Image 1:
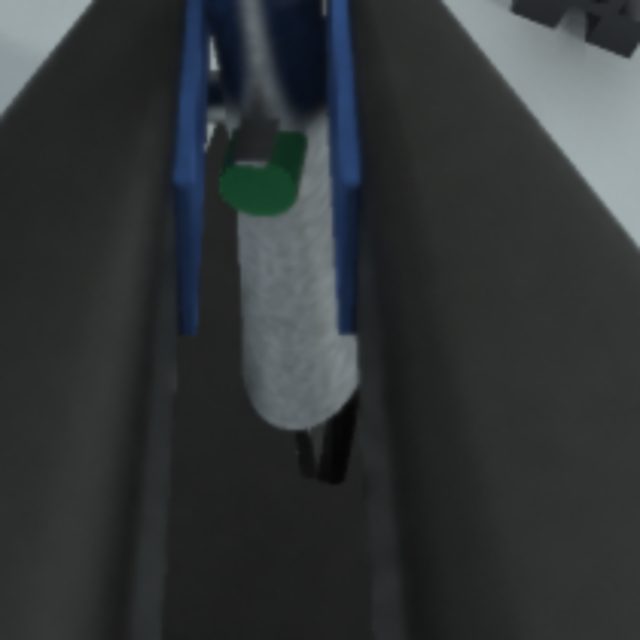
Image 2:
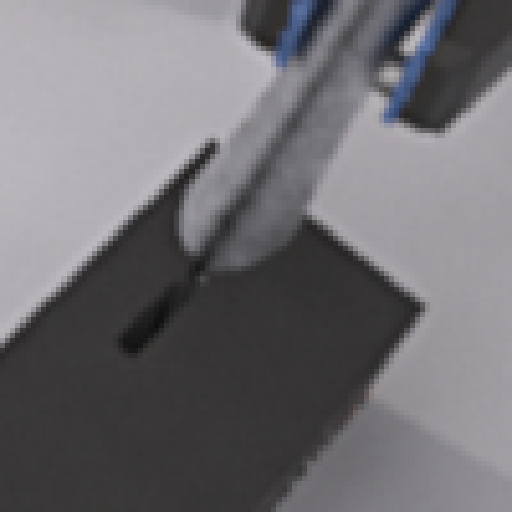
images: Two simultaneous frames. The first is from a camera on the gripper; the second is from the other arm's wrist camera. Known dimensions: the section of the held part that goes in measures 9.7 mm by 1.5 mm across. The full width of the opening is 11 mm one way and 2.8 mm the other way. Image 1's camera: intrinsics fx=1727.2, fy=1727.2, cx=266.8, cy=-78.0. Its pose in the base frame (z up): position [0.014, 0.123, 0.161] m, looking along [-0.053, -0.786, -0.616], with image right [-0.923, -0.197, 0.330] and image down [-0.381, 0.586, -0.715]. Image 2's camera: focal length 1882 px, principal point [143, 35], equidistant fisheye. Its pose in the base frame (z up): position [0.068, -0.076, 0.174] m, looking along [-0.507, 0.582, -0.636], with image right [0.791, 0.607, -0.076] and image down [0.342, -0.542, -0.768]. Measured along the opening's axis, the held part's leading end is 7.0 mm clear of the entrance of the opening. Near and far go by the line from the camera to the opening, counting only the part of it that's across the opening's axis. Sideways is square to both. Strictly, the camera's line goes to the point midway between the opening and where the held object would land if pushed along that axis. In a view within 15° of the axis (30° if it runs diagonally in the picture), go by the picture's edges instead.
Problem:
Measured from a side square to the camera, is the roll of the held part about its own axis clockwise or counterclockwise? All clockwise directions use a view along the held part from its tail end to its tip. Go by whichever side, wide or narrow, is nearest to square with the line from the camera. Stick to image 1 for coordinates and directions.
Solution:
Clockwise
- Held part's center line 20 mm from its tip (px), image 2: [274, 160]
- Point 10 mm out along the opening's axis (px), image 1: [338, 366]
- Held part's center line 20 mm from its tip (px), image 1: [298, 281]
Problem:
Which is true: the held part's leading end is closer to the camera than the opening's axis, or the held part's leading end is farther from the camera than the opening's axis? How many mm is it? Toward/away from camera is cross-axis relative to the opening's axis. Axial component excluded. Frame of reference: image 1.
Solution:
5.3 mm closer
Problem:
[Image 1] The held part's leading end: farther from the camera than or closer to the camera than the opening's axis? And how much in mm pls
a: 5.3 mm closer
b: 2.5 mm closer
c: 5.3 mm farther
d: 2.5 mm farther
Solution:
a
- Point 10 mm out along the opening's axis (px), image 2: [176, 270]
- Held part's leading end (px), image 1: [316, 434]
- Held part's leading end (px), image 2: [211, 258]
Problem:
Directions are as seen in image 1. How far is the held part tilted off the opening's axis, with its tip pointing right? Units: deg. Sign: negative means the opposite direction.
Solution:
+4
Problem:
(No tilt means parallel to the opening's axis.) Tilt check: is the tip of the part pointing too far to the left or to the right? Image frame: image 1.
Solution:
right
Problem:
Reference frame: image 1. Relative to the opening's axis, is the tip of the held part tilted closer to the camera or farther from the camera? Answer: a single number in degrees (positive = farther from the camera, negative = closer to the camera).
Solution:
-1
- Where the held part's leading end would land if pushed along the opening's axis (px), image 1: [316, 482]
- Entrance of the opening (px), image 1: [338, 434]
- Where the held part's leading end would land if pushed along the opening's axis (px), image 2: [195, 291]
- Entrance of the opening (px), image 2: [154, 317]
